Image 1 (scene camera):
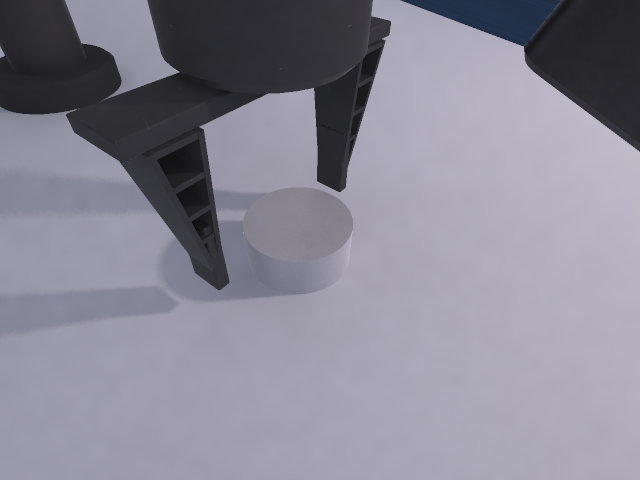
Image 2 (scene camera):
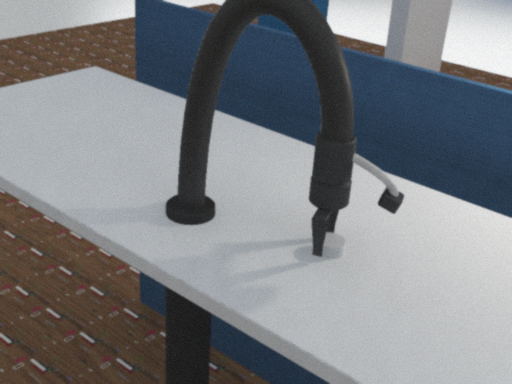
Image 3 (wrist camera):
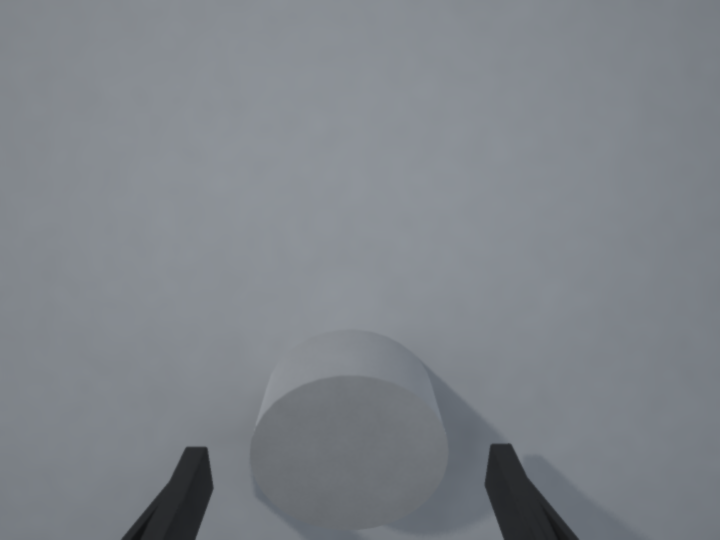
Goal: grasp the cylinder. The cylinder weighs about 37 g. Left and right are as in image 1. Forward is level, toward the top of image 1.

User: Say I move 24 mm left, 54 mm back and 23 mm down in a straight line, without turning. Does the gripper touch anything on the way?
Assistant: Yes.
